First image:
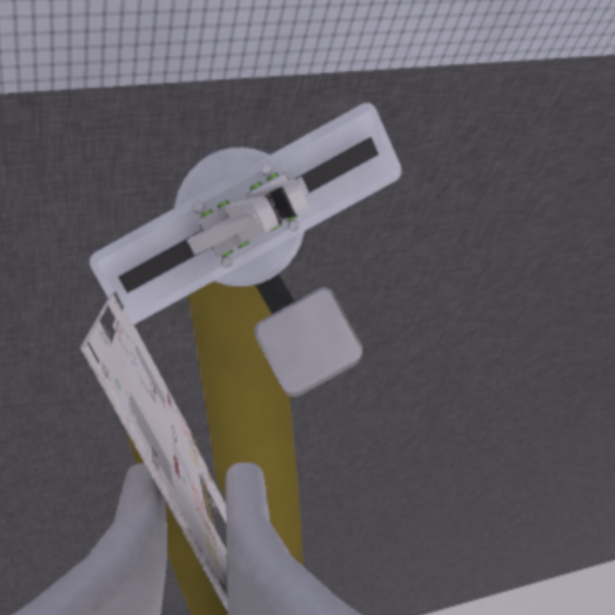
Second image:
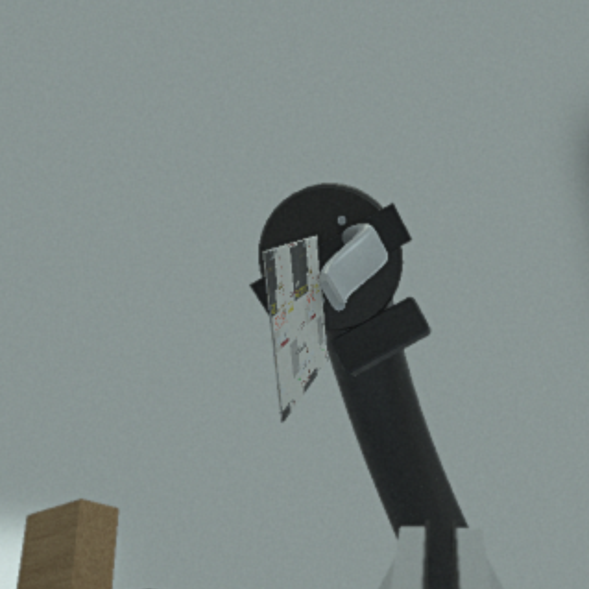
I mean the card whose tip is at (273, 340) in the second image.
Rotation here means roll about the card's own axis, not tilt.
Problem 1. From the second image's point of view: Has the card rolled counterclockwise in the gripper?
No
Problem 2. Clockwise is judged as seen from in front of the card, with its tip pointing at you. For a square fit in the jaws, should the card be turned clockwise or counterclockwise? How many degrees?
Counterclockwise, 26°
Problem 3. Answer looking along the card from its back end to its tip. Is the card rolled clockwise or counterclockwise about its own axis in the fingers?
Counterclockwise
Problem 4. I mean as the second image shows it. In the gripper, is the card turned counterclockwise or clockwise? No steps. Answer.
Clockwise
